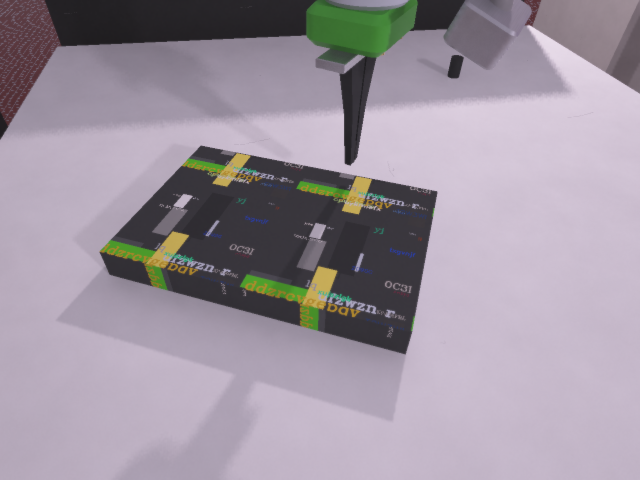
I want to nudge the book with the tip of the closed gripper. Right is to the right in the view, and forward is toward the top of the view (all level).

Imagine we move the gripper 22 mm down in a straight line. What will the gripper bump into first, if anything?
The book
